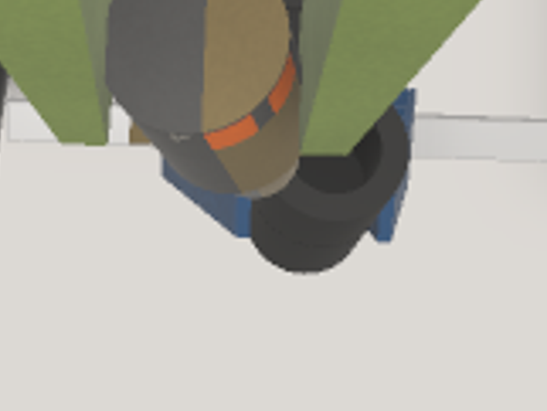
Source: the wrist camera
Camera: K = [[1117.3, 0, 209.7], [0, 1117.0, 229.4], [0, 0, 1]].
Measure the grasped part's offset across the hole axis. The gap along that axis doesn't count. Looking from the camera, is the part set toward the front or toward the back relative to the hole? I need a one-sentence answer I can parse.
It is set toward the front.
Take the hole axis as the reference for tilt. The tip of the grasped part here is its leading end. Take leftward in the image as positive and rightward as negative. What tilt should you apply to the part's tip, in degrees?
11°
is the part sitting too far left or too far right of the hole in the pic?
too far left
